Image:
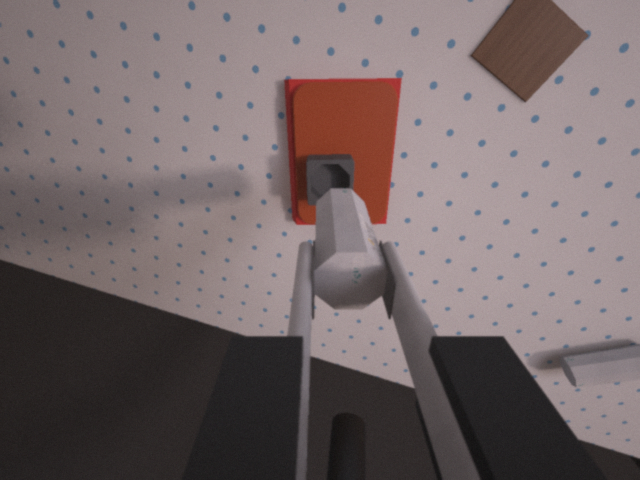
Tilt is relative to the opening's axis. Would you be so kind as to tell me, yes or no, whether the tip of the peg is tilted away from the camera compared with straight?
No

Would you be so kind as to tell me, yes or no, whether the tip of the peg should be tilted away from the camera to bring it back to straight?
Yes

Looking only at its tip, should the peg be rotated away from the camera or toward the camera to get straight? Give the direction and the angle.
Away from the camera, 2°

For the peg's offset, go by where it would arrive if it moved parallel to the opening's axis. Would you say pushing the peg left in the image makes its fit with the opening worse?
No
